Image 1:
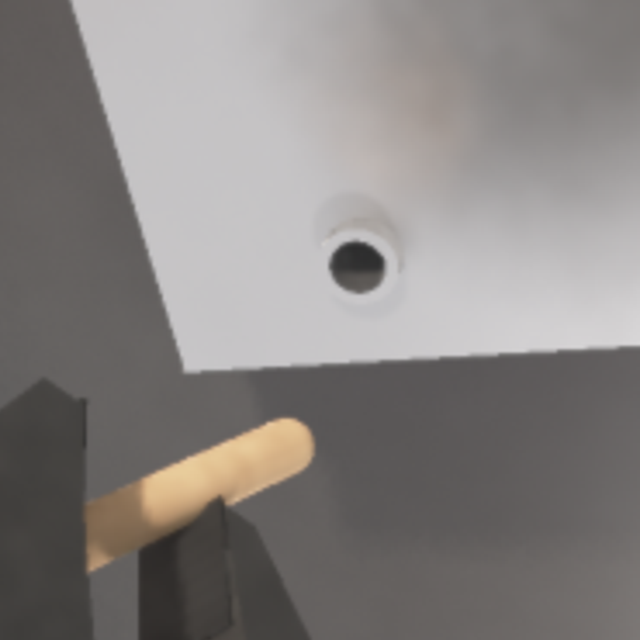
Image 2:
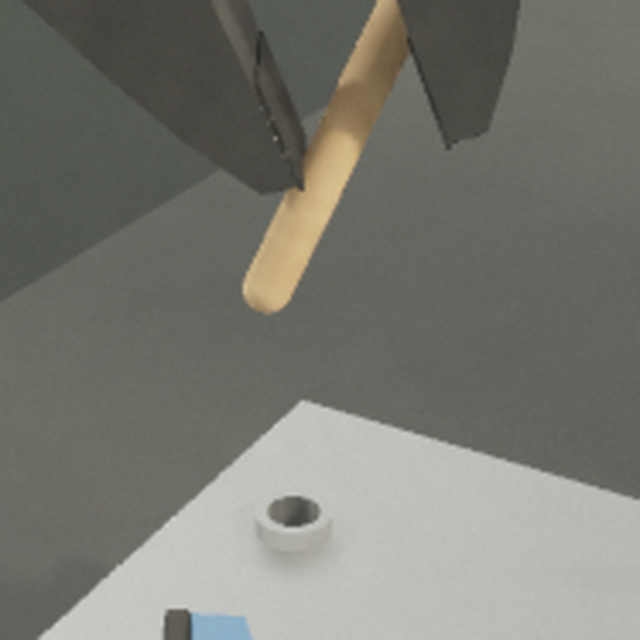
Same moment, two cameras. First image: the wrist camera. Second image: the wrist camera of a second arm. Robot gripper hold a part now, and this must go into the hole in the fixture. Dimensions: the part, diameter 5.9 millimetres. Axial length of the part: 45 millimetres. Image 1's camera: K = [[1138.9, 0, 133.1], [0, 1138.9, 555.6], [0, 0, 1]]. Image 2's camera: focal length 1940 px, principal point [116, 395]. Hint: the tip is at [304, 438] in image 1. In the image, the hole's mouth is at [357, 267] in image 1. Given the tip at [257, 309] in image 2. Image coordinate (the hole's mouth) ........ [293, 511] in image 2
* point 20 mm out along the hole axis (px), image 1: [314, 357]
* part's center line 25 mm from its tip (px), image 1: [123, 521]
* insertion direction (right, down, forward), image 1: [0.36, -0.66, 0.66]
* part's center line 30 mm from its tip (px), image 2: [366, 83]
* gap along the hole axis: 28.1 mm
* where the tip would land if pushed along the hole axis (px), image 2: [260, 500]
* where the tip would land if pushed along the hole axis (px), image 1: [364, 303]

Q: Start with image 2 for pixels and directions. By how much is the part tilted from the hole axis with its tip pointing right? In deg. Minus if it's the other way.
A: -25.9

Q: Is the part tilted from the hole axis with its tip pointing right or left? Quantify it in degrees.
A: left, 25.9 deg

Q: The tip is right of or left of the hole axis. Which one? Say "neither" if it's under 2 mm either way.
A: left

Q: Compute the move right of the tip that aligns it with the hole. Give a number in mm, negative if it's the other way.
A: 4.2

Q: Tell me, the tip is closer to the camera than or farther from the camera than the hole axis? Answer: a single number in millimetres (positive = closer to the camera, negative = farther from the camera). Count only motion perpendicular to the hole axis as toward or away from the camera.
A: -2.4

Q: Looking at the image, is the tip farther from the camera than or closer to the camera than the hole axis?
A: farther

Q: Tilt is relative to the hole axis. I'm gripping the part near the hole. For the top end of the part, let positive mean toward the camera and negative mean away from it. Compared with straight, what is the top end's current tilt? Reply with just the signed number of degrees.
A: -15.3
